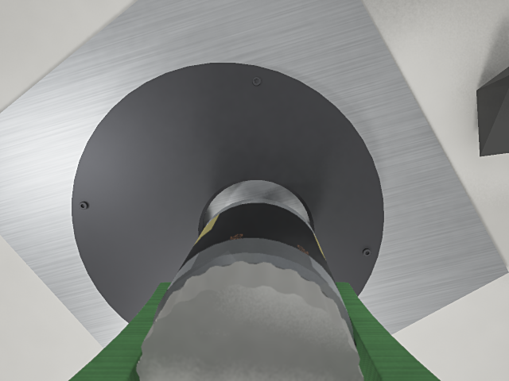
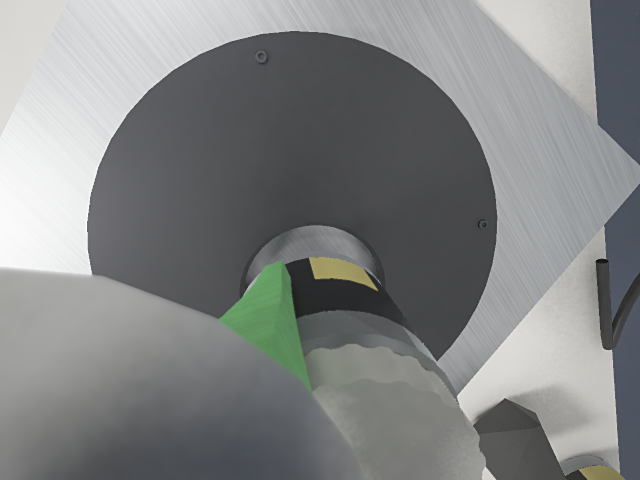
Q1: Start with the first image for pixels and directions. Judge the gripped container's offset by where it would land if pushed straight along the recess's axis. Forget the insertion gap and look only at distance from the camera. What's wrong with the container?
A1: Too far from the camera.
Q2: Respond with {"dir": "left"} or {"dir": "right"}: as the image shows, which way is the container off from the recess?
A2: {"dir": "right"}
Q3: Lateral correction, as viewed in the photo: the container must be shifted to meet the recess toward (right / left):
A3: Left
